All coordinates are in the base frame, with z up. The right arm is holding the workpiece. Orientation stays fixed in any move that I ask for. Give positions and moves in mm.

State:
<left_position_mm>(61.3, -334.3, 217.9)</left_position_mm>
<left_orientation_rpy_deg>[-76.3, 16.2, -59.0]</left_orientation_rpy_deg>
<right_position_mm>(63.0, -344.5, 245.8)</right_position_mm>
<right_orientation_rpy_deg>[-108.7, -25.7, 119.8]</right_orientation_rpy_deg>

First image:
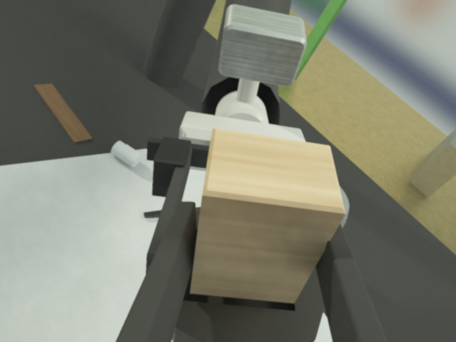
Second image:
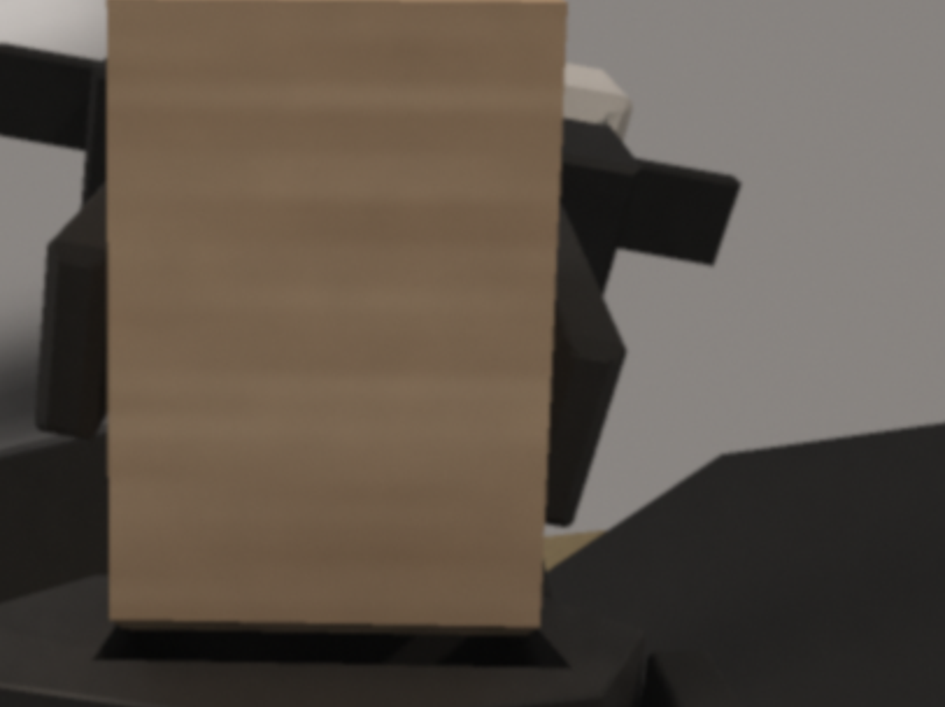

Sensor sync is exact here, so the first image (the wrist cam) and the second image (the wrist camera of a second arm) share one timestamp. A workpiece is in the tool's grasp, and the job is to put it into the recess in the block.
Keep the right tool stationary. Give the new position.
(63.0, -344.5, 245.8)
